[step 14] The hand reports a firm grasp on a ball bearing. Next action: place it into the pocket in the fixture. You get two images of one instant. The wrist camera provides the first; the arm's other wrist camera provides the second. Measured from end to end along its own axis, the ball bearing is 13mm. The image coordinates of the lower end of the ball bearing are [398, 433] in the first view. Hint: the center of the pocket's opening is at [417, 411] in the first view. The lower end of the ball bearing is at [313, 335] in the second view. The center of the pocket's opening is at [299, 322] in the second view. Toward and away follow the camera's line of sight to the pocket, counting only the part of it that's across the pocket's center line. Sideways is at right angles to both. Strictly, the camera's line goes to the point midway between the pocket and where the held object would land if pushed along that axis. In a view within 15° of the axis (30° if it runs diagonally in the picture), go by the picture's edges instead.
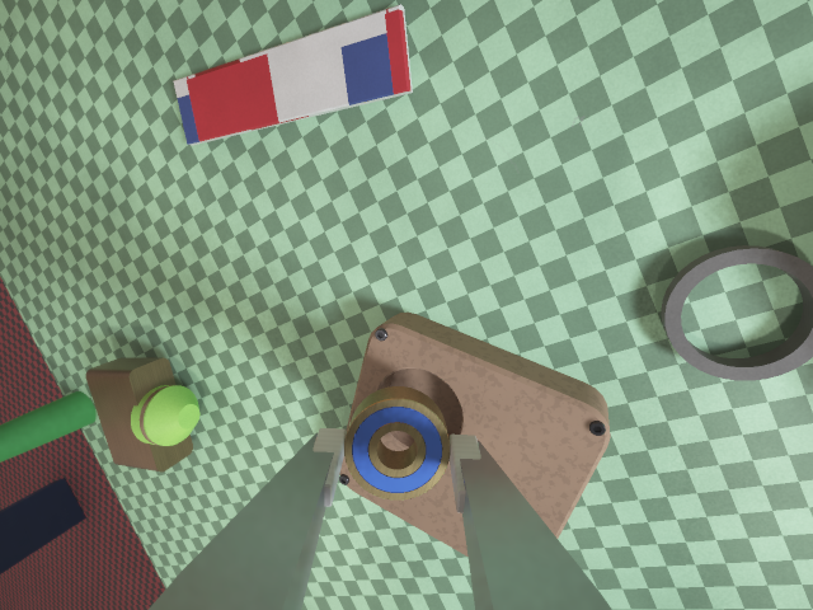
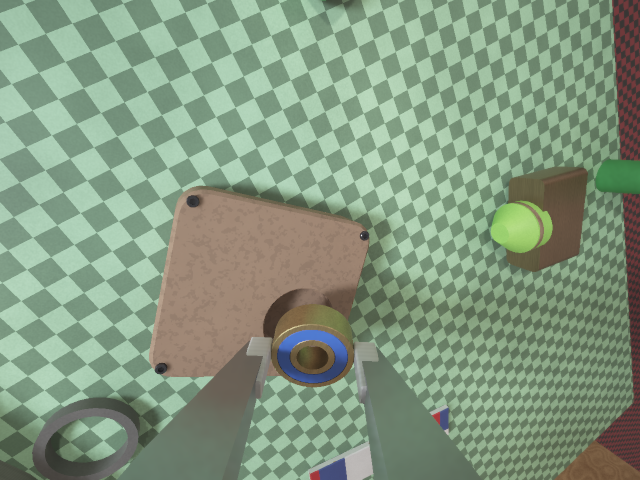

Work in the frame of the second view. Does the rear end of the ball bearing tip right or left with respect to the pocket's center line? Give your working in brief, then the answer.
Leading end at [313, 335]
10 mm back along its center line: [312, 352]
If it were straight, that would be at [322, 348]
The difference has a component of 10.3 px left
At about 2.48 px/mm, that's 10.3 / 2.48 = 4.2 mm
Its rear end leans asin(4.2 / 10) = 25° that way, so its leading end points right
Answer: Left
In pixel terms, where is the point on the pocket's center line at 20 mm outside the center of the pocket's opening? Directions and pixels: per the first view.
[395, 440]
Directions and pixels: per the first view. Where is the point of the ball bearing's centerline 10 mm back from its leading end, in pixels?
[397, 446]
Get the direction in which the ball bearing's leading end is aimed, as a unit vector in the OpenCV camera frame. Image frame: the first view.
[0.00, -0.10, 0.99]
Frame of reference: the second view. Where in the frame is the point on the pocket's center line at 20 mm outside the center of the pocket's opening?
[314, 345]
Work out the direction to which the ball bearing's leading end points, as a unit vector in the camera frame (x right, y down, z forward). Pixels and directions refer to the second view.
[0.02, -0.42, 0.91]
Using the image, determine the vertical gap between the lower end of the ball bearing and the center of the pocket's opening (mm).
14.6 mm
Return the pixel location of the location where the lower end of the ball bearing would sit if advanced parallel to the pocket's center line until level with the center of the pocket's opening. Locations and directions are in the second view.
[302, 320]
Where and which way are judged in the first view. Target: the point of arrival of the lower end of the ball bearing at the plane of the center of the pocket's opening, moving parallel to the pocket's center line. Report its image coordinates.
[413, 413]
